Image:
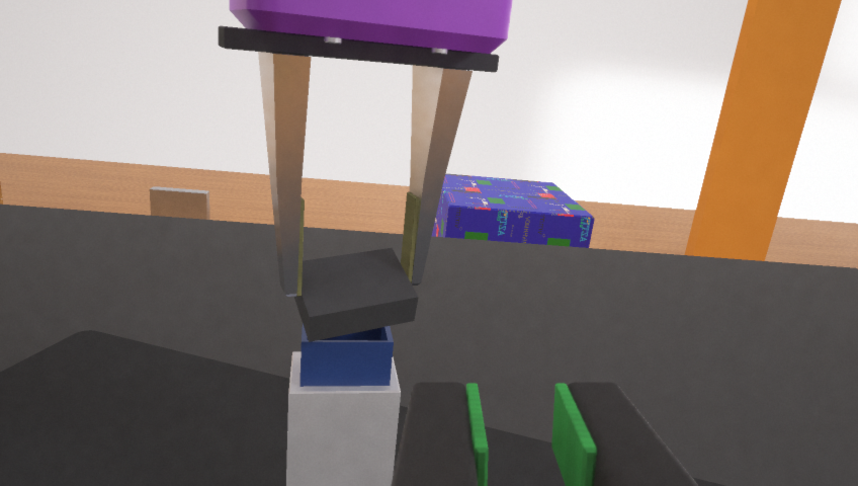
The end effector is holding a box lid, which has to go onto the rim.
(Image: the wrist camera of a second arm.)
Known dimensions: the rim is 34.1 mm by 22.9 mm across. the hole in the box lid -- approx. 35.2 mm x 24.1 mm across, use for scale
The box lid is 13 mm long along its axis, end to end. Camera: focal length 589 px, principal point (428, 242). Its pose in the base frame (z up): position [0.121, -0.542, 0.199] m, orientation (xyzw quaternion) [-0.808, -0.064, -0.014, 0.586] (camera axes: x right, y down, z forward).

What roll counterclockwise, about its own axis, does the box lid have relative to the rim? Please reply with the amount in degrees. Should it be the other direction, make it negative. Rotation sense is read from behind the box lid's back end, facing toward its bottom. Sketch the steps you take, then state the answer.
Across its bottom, its midline runs from (299, 314) to (400, 295)
Matched to the rim, that would run from (298, 303) to (403, 305)
So it's rolled about 15° counterclockwise
So: 15

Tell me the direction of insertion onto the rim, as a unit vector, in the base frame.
[0.00, 0.00, -1.00]

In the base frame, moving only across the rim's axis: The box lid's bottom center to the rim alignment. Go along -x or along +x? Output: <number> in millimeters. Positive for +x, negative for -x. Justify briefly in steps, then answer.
Move right ≈ -1.3 mm, along [0.98, 0.19, 0.00]
Move to the far side ≈ 3.6 mm, along [-0.19, 0.98, 0.00]
x: -1.3 × 0.98 + 3.6 × -0.19 = -2.0 mm
So: -2.0

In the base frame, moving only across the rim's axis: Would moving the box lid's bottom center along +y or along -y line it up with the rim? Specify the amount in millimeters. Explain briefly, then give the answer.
Move right ≈ -1.3 mm, along [0.98, 0.19, 0.00]
Move to the far side ≈ 3.6 mm, along [-0.19, 0.98, 0.00]
y: -1.3 × 0.19 + 3.6 × 0.98 = 3.3 mm
So: 3.3 mm +y

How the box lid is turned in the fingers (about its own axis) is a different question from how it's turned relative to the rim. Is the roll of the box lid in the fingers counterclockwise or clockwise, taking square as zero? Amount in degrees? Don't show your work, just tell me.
1° counterclockwise

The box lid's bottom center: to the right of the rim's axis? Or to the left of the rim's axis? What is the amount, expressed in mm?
1.3 mm right

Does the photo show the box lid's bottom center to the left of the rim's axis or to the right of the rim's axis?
Right

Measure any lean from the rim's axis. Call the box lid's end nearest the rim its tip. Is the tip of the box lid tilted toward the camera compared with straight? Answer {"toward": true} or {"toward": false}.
{"toward": false}

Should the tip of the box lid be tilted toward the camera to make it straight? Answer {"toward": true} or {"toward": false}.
{"toward": true}

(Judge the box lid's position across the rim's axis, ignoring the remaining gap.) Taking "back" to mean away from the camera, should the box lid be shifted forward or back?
back

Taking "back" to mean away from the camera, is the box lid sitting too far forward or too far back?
too far forward

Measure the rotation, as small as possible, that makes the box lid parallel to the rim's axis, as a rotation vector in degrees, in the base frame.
[-20, -5, 0]

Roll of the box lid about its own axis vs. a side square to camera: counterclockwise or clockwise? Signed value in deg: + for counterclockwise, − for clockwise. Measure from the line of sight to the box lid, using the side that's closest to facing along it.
20

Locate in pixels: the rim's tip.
(346, 327)

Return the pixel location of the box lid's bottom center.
(351, 304)

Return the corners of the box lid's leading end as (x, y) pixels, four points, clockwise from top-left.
(290, 287), (388, 271), (414, 321), (308, 342)

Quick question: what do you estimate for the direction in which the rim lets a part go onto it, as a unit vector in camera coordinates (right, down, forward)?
[-0.10, 0.94, 0.31]

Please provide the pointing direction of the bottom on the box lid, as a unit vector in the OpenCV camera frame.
[-0.14, 0.78, 0.62]

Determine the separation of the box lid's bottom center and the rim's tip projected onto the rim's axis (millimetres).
11.7

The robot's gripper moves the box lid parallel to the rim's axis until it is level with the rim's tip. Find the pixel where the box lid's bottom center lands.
(350, 332)
